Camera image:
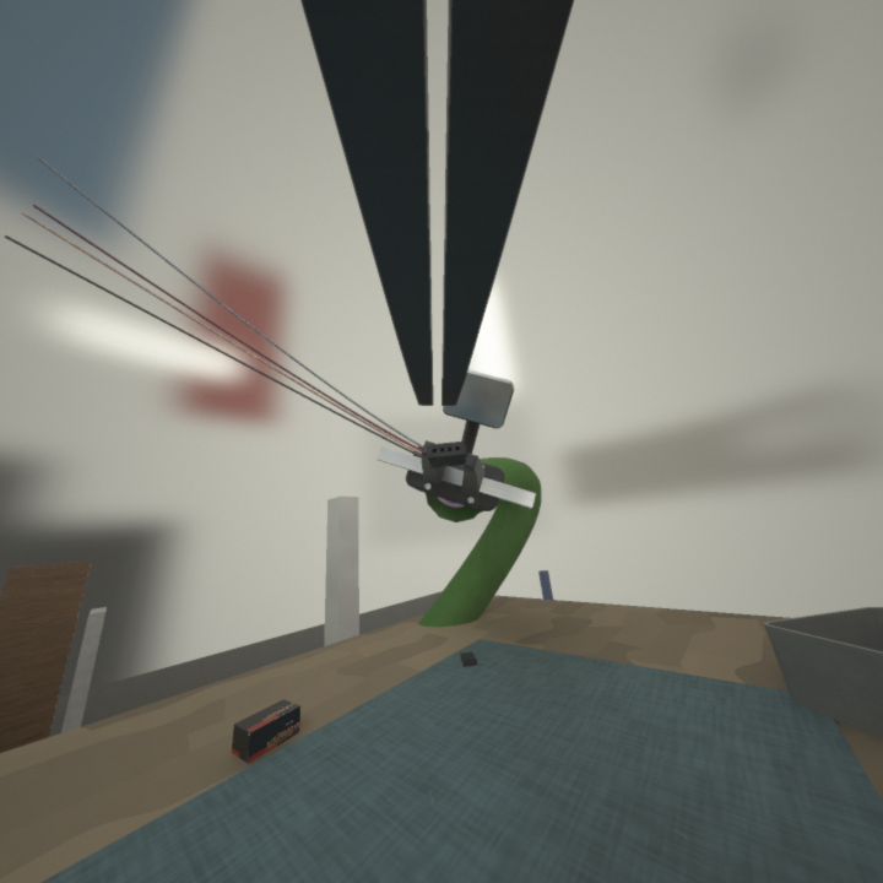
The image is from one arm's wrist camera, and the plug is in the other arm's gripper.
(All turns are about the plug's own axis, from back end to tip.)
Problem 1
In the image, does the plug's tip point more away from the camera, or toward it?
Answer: toward
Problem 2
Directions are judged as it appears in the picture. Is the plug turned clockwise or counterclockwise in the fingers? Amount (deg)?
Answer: 23° counterclockwise
